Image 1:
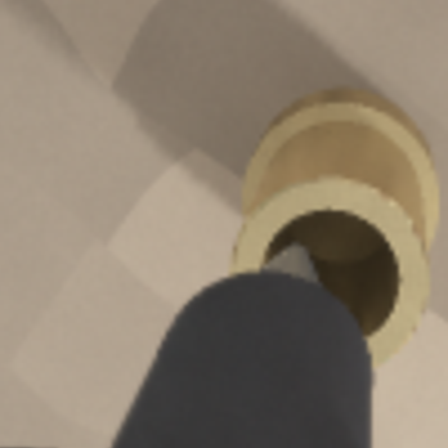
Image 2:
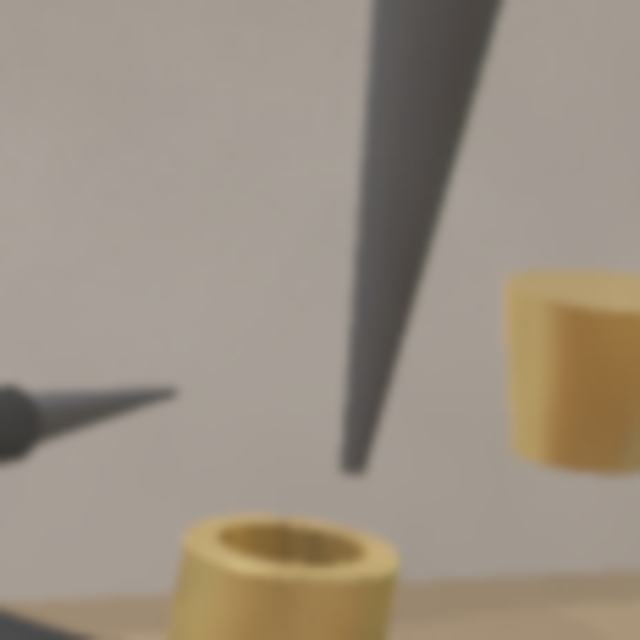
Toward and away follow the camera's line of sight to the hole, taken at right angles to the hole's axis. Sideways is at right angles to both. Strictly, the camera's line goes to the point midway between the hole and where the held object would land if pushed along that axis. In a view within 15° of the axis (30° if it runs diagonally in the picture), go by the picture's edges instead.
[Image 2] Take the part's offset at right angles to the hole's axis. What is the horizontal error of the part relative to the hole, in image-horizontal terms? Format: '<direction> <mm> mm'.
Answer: right 4.2 mm
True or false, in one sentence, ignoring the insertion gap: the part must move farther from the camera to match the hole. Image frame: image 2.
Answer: False, it must not move farther from the camera.
